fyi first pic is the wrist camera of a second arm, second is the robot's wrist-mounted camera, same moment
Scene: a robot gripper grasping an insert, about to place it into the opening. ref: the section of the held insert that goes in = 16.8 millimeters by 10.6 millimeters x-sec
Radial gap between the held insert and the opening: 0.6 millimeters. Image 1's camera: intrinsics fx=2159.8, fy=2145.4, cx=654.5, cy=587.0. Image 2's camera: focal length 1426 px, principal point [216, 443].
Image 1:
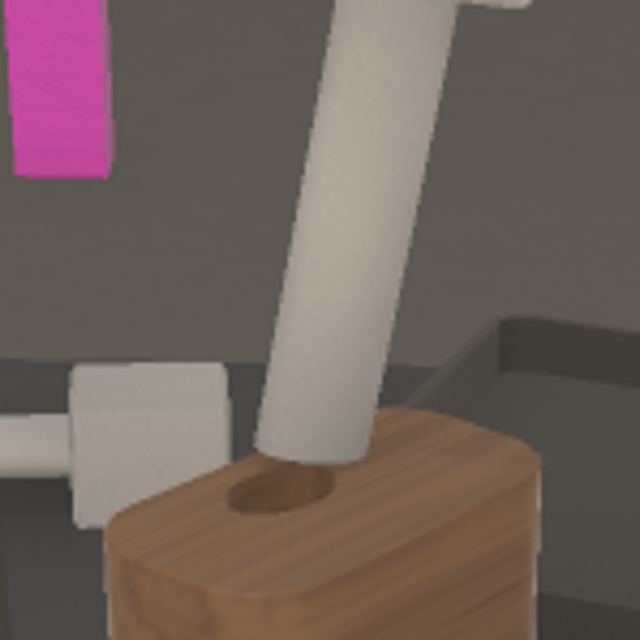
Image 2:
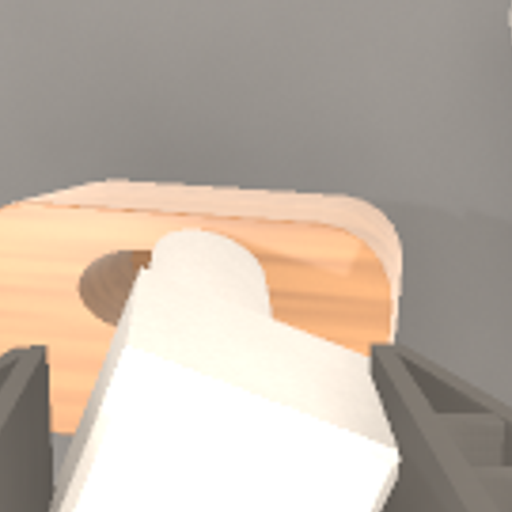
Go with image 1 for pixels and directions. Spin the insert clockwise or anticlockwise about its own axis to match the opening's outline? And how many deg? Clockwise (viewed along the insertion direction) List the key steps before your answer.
Across its tip, its midline runs from [258, 449] to [362, 448]
Matched to the opening, that would run from [270, 457] to [350, 440]
So it's rolled about 19° clockwise
=> anticlockwise, 19°

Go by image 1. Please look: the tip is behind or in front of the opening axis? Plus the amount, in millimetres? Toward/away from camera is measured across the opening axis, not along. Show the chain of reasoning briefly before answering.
Image 1: tip at [311, 448], opening at [281, 490]
Image 2: tip at [209, 270], opening at [139, 290]
Let g be the gap along the axis, d the offset away from image 1's camera, and s the offset to the right in image 1
s ≈ 4.0 mm
In image 1 it looks 5.7 mm out along the axis: 0.91 g + 0.41 d = 5.7
In image 2 it looks -9.8 mm out along the axis: 0.24 g - 0.97 d - 0.1 s = -9.8
Solving: g = 1.7 mm, d = 10.1 mm
=> behind, 10.1 mm

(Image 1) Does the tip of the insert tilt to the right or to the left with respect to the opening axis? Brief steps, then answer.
Tip at [311, 448]
50 mm back along its center line: [380, 94]
If it were straight, that would be at [310, 90]
The difference has a component of 70.5 px to the right
At about 7.85 px/mm, that's 70.5 / 7.85 = 9.0 mm
Its tail end leans asin(9.0 / 50) = 10° that way, so its tip points to the left
=> left

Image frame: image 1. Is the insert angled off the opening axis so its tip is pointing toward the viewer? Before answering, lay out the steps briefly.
If it were straight, the insert would be seen about 67° from end-on
It's seen about 70° from end-on
Its tail end leans 70 - 67 = 3° away from the viewer, so its tip points toward the viewer
=> yes

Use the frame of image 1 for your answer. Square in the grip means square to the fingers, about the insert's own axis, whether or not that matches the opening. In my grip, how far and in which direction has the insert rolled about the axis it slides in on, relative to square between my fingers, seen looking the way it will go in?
23° clockwise

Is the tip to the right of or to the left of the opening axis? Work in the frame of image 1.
right

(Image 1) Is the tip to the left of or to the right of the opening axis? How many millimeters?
right, 4.0 mm

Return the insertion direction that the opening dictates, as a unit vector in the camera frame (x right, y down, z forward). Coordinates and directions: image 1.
[-0.07, 0.89, 0.45]

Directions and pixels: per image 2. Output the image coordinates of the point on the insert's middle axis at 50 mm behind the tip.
[209, 374]

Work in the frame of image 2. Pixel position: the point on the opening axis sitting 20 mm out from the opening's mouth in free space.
[108, 311]

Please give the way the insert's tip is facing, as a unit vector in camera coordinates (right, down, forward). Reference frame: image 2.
[-0.01, -0.34, 0.94]

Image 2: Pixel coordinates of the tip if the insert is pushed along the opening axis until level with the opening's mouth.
[210, 269]

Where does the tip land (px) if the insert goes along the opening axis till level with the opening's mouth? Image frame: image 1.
[311, 460]
